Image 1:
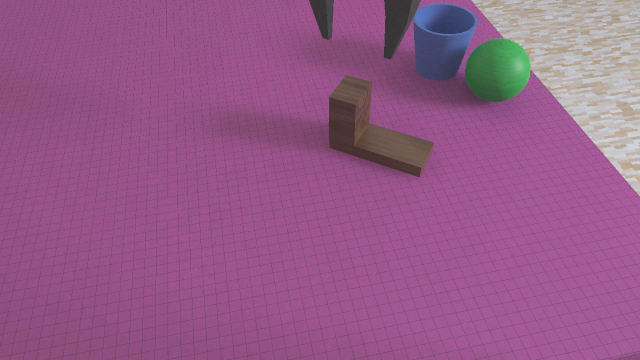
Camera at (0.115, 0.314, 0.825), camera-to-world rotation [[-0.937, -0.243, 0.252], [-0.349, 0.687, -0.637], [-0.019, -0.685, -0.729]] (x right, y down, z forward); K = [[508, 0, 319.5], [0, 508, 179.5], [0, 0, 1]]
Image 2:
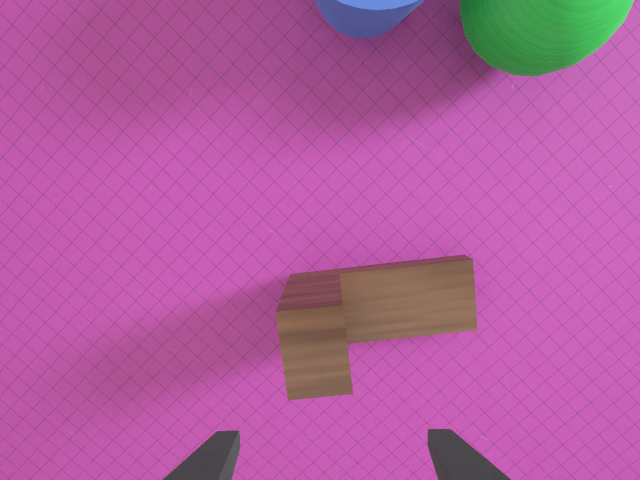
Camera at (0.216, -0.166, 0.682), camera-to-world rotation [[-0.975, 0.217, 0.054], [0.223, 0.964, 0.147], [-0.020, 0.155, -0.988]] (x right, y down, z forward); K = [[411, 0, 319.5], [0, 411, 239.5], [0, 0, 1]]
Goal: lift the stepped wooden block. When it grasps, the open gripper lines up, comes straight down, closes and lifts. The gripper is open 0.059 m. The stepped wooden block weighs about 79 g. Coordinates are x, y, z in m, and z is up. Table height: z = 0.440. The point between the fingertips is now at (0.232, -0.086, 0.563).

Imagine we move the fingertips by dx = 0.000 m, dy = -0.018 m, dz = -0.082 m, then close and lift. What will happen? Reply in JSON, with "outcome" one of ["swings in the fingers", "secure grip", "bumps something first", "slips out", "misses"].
{"outcome": "secure grip"}

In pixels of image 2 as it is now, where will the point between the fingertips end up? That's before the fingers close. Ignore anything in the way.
(324, 303)

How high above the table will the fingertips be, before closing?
0.042 m

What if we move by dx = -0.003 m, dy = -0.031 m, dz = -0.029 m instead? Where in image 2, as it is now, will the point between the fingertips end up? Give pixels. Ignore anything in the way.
(321, 312)

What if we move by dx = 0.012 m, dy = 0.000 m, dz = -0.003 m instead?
(298, 438)

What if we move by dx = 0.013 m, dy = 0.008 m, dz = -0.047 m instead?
(307, 390)

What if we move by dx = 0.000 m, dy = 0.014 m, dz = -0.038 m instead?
(339, 410)
